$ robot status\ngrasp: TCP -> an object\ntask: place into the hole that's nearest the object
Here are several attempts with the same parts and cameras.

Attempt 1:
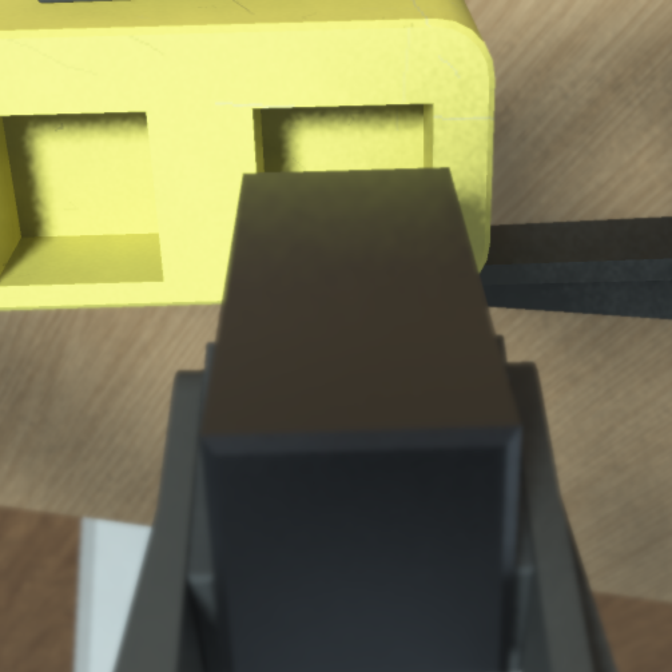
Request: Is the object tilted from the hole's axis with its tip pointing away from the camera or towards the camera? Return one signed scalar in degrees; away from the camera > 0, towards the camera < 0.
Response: 0

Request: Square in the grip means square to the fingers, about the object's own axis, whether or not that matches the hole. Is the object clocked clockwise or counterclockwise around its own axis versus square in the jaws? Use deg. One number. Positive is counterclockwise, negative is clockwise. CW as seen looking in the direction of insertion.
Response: 0

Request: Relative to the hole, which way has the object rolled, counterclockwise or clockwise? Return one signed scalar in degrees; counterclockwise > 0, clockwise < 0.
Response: 0

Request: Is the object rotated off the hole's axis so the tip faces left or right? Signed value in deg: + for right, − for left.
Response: 0
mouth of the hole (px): [345, 193]

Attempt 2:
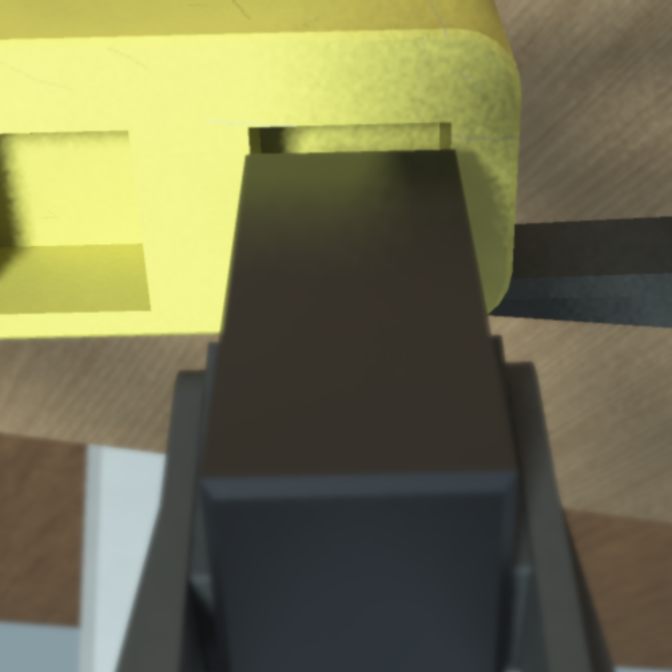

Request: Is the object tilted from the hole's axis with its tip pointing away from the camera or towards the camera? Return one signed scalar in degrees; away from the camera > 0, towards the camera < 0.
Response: 0

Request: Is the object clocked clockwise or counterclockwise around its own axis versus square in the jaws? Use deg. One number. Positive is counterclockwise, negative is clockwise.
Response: 0

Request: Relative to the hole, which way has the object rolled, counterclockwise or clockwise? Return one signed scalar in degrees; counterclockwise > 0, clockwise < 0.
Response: 0

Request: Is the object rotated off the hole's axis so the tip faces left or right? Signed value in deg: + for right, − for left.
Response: 0
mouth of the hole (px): [351, 219]

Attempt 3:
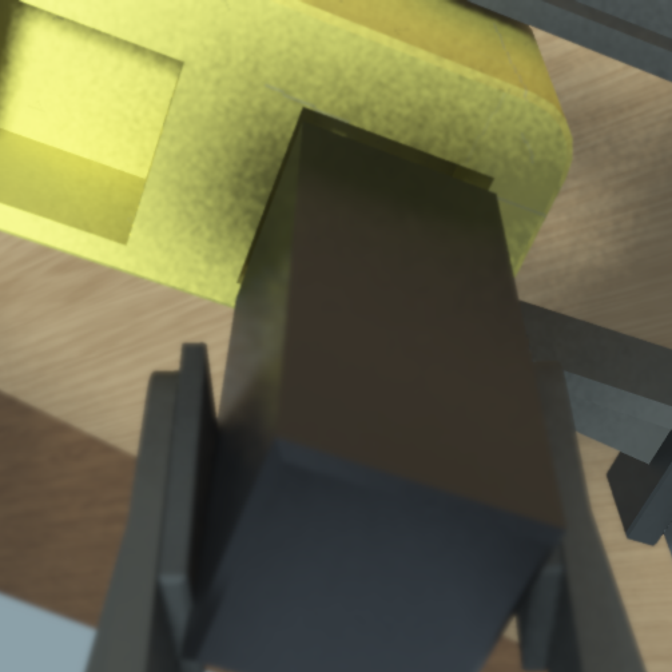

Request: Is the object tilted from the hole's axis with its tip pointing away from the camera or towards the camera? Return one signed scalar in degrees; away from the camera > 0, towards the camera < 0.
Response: 0

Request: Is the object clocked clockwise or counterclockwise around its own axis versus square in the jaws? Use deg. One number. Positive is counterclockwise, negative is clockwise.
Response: -23

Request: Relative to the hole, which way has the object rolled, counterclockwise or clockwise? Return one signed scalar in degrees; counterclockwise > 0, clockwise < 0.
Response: 0

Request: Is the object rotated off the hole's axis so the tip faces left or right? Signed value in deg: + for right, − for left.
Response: 1
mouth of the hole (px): [362, 231]
